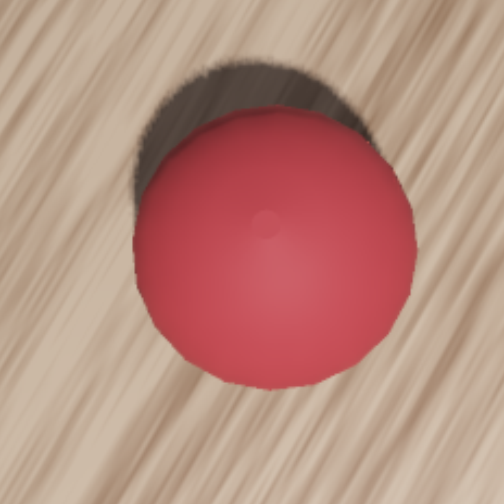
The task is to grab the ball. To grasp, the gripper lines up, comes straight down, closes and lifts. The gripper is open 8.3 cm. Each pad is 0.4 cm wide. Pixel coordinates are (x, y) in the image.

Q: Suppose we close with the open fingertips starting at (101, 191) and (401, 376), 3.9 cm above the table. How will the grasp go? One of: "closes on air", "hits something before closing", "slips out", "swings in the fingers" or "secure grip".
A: secure grip
